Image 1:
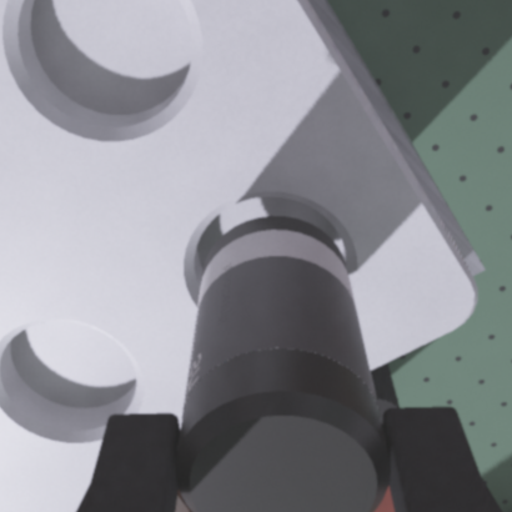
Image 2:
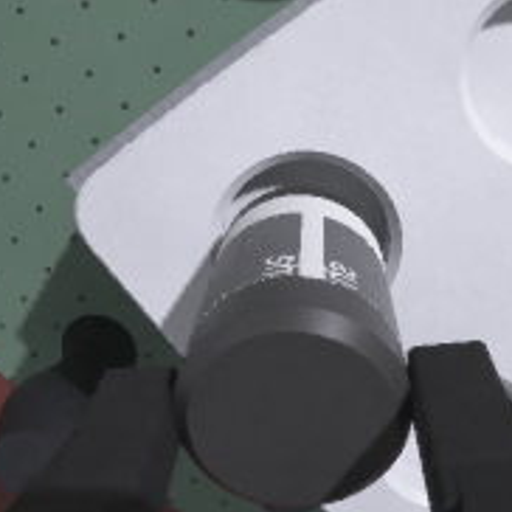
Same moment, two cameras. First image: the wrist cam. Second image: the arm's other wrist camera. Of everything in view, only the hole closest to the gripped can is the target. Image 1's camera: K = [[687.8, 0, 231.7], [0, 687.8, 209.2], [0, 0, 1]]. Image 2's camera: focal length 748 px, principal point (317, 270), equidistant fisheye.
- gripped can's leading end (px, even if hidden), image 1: (274, 275)
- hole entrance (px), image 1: (270, 270)
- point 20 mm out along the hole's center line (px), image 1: (271, 330)
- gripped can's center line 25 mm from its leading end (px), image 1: (277, 356)
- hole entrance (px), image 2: (305, 245)
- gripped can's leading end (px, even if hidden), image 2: (300, 259)
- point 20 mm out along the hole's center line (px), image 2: (303, 290)
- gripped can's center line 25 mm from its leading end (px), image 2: (297, 322)
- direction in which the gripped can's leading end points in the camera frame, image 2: [0.00, -0.37, 0.93]
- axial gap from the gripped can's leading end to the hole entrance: 0.0035 m
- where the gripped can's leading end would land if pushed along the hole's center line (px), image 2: (301, 252)
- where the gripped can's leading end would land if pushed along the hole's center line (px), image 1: (274, 265)
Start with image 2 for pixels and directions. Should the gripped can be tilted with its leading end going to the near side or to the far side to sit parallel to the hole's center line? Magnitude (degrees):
0°
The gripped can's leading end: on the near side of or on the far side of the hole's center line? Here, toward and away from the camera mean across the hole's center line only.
far side
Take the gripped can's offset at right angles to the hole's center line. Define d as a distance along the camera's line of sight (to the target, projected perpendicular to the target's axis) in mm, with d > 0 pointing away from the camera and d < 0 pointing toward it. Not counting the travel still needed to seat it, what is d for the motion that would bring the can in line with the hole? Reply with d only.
-1.3
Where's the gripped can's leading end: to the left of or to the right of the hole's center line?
left
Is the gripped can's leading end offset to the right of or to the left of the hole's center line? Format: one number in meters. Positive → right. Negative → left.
-0.0007
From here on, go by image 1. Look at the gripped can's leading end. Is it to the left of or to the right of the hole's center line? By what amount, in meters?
0.0009 m right
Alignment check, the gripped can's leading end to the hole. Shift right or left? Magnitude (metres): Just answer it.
0.0009 m left
